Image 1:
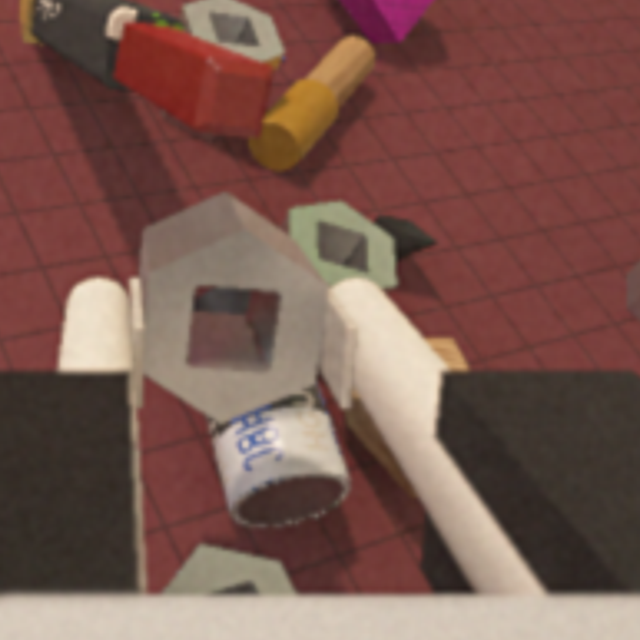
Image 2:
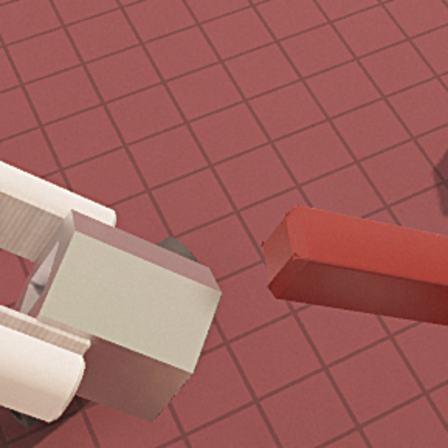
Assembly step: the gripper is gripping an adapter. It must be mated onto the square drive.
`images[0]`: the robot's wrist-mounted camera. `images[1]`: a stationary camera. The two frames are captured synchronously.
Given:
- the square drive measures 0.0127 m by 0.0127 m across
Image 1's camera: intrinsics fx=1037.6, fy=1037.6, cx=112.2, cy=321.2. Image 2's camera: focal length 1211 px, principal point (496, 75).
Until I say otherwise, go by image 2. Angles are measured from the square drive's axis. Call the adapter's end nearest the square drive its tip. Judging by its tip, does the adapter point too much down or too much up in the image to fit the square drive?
down

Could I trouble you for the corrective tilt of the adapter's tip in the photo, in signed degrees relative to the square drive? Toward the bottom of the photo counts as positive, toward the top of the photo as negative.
-13°

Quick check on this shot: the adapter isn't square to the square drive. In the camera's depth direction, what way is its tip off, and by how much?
Toward the camera, 8°

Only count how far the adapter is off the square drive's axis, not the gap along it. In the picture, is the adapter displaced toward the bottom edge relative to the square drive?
Yes

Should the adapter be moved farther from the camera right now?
No

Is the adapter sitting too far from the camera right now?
Yes

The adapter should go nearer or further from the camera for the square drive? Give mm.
Nearer, 24 mm.
